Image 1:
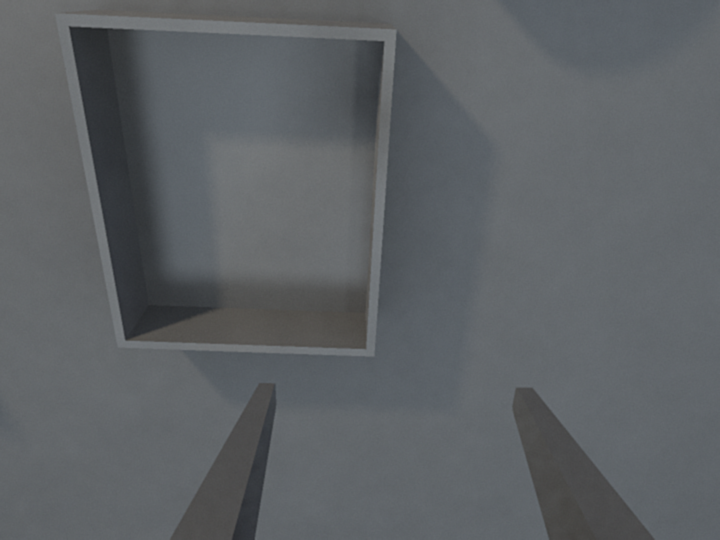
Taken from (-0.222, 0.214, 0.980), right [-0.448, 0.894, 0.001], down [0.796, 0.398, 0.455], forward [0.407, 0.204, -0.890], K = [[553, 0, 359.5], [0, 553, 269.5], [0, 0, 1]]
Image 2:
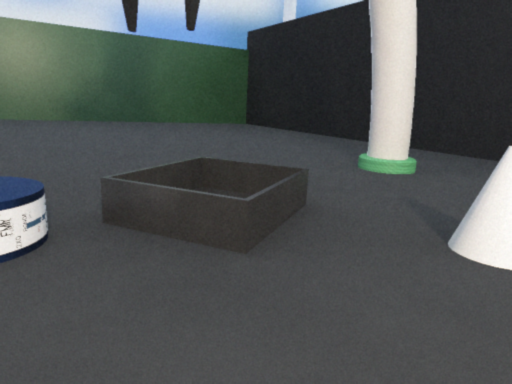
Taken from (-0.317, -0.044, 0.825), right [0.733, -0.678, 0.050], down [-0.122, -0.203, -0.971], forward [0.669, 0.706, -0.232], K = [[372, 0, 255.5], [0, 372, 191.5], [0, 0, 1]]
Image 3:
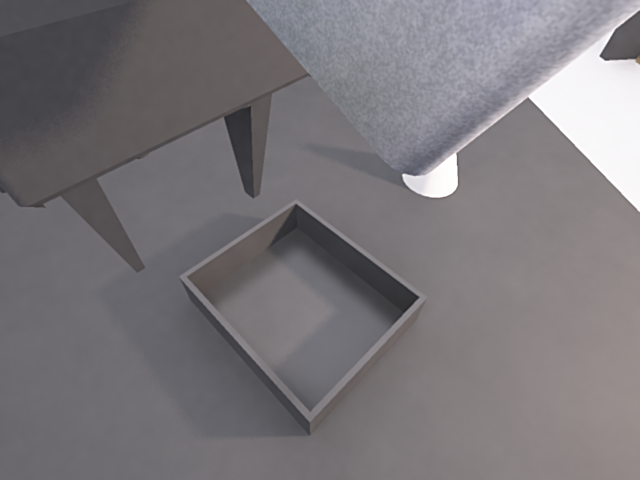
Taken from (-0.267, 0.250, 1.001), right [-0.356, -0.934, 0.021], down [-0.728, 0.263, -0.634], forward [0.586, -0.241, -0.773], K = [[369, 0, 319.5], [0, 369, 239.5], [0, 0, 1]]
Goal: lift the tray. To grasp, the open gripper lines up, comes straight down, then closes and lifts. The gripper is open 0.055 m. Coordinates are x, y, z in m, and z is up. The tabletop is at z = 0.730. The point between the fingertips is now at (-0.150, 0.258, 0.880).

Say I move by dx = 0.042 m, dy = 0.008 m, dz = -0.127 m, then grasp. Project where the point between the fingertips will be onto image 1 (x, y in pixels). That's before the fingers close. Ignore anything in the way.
(352, 286)

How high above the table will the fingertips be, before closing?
0.023 m

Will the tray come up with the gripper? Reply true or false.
true

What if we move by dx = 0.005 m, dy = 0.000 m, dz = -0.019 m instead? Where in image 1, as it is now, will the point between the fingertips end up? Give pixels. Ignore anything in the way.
(382, 360)
